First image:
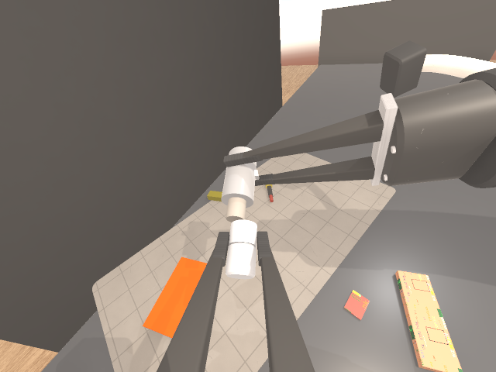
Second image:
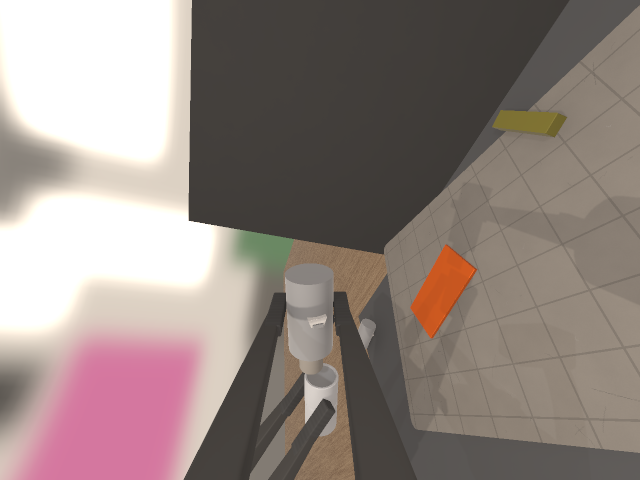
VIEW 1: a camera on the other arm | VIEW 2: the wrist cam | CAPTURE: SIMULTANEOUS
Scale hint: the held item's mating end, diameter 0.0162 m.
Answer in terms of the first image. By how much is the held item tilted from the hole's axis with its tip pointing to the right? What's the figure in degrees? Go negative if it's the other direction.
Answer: -1
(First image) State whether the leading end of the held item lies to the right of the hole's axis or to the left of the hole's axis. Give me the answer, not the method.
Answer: Left
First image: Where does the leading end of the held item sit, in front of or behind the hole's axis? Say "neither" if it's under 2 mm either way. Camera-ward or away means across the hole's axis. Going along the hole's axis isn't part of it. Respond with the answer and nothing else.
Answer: In front
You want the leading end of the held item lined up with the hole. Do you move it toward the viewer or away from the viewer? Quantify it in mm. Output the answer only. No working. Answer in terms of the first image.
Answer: Away, 3.7 mm
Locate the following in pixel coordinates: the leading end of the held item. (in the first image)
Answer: [235, 219]
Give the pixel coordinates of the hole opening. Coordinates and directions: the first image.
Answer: [244, 224]
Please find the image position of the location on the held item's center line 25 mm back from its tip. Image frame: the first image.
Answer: [238, 193]
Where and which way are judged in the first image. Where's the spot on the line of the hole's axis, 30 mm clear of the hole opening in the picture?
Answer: [246, 194]
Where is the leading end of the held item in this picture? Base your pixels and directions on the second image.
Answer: [311, 365]
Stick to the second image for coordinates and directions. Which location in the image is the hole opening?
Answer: [321, 375]
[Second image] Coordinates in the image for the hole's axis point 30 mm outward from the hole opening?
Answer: [322, 336]
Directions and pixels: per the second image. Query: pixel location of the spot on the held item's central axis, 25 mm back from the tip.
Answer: [310, 335]
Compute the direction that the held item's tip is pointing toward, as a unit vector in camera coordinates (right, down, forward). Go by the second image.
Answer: [0.01, 0.95, 0.32]
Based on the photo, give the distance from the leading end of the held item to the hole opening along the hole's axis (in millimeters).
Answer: 2.4 mm
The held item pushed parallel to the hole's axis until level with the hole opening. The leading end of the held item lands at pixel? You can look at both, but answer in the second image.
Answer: [311, 368]
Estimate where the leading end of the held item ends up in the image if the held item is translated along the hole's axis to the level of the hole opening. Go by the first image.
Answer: [234, 222]
